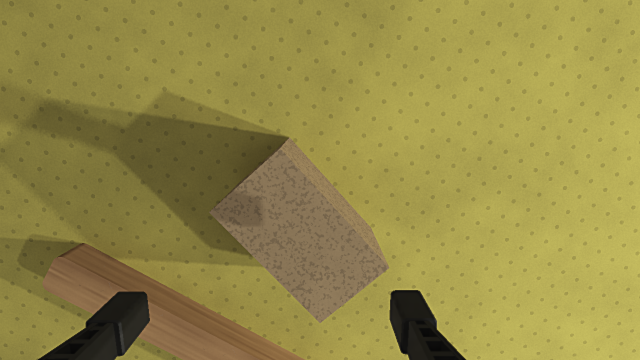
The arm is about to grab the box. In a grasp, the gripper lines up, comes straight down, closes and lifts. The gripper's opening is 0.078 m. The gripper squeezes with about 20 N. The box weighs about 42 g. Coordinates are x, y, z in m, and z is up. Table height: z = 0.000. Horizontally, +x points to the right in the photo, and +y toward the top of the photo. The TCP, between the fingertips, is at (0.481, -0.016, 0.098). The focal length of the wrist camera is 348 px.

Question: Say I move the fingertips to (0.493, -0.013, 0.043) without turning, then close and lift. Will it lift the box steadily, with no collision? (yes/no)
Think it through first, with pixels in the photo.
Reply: Open fingertips: (227, 236) and (390, 235)
Their height above the table: 0.043 m
Way in: clear.
The fingers overlap it by 0.011 m from their tips.
Width at the pads: 0.063 m
Once gripped, the pads press on it about 25° from head-on.
Weight: about 42 g
Center of mass: (303, 221), 0.003 m horizontally from the middle of where it's gripped
The pads can hold that.
Answer: yes

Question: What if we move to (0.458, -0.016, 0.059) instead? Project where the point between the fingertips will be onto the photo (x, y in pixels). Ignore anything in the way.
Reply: (228, 256)

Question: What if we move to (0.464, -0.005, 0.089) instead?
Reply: (223, 262)

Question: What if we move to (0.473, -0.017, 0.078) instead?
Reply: (253, 277)

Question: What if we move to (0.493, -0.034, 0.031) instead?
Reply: (310, 263)

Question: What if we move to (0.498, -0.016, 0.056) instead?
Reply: (319, 252)

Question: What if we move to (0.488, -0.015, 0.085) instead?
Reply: (292, 284)

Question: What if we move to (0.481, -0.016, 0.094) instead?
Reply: (271, 299)
